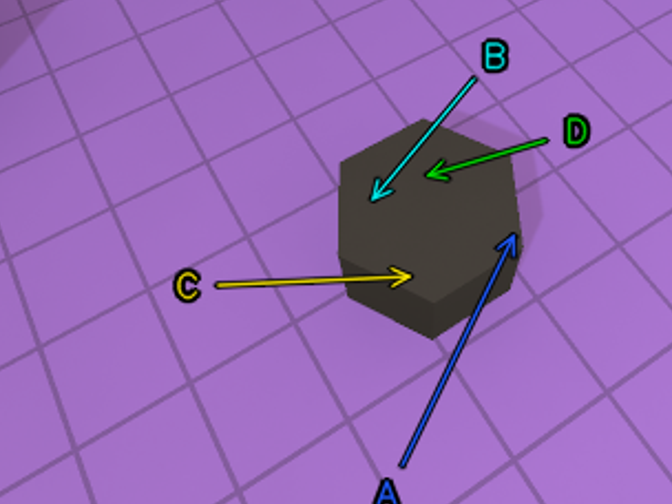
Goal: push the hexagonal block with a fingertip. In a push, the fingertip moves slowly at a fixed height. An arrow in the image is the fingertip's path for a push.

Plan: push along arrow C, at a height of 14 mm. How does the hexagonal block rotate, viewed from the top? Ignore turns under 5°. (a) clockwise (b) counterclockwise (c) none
b
